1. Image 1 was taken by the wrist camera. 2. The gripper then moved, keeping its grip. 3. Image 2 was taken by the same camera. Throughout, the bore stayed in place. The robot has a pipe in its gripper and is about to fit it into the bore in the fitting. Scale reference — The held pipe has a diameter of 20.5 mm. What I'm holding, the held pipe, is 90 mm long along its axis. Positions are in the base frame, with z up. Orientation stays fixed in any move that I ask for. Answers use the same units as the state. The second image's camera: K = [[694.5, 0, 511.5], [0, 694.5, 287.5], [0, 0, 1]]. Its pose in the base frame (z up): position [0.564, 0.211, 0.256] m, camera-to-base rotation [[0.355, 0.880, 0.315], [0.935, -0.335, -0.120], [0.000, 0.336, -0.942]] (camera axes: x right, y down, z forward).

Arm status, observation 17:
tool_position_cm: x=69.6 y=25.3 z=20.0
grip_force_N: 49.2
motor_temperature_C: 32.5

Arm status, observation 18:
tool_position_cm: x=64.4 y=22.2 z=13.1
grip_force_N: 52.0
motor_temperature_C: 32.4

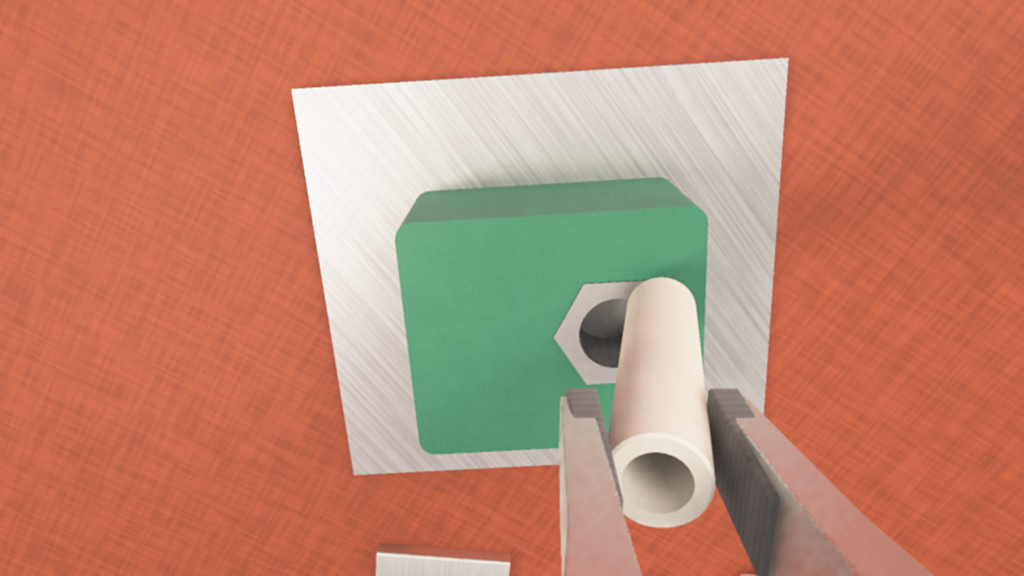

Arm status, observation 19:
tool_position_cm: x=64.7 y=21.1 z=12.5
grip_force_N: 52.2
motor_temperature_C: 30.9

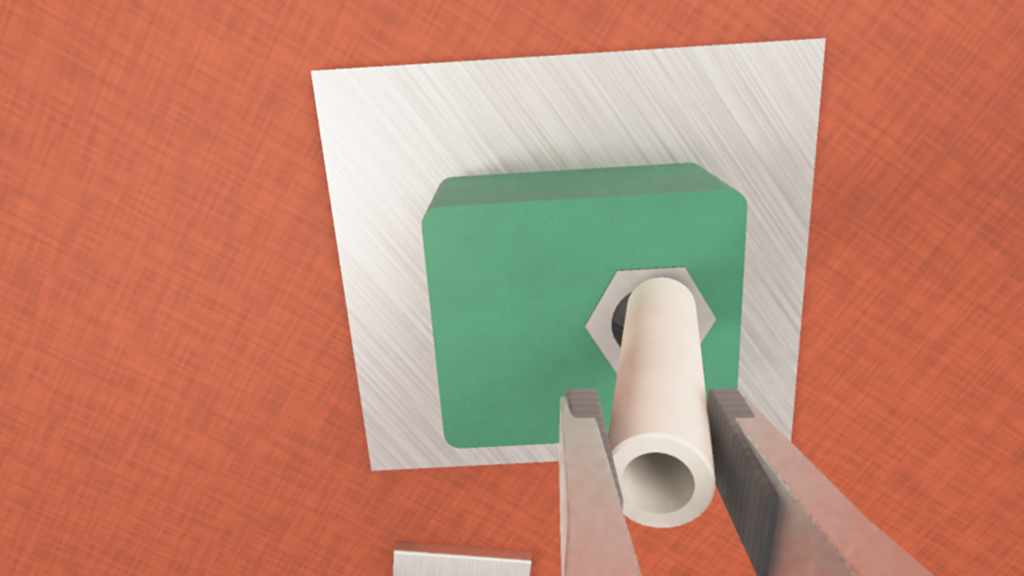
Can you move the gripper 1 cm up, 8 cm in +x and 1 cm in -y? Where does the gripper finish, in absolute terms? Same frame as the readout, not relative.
x=72.7 y=20.1 z=13.5
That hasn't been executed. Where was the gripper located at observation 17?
x=69.6 y=25.3 z=20.0
